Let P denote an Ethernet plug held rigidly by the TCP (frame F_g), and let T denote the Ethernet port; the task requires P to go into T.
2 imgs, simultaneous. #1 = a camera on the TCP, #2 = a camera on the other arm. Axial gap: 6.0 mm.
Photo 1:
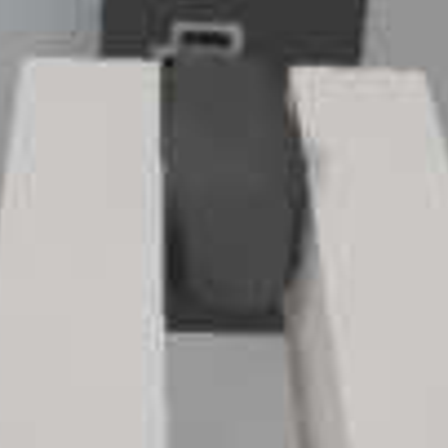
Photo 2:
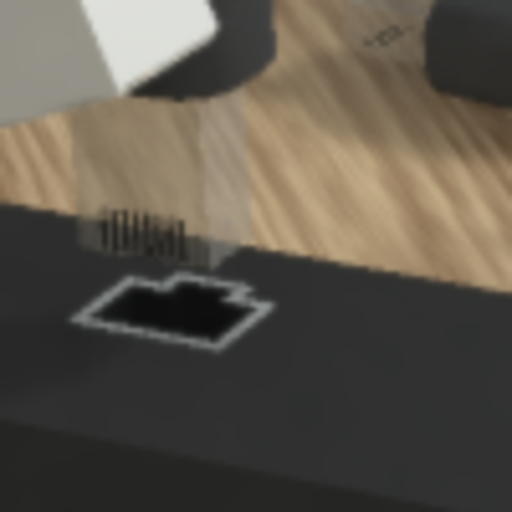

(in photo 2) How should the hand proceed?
It's lined up and straight, so guide it straight in.
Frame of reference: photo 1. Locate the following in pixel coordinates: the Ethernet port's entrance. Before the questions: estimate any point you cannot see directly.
(204, 76)
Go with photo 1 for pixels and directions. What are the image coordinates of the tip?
(208, 90)
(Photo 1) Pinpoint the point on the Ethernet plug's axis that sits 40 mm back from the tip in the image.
(235, 232)
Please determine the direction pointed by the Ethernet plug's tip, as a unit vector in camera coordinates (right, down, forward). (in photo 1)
[-0.14, -0.31, 0.94]
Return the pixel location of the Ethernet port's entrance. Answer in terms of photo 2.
(173, 313)
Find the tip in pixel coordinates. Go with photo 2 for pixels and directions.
(166, 245)
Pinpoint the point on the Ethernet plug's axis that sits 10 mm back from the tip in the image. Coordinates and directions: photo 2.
(157, 126)
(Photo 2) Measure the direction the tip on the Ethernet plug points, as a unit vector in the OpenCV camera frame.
[-0.01, 0.91, 0.41]
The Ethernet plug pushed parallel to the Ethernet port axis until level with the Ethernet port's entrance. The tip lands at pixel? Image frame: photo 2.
(173, 313)
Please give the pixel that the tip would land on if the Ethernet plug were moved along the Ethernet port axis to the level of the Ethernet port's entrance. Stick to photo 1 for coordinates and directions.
(204, 76)
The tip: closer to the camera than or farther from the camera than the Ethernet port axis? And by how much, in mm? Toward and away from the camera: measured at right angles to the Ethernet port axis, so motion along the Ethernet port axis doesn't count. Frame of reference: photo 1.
0 mm
